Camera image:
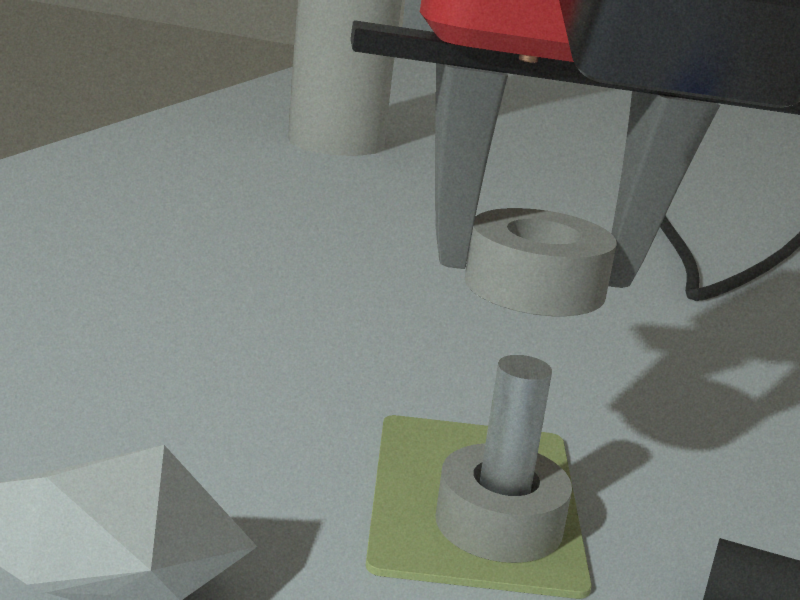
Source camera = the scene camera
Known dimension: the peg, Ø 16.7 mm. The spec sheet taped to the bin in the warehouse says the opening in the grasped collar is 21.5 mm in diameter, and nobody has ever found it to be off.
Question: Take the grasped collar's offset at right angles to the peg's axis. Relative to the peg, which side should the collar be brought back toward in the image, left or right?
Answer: Right
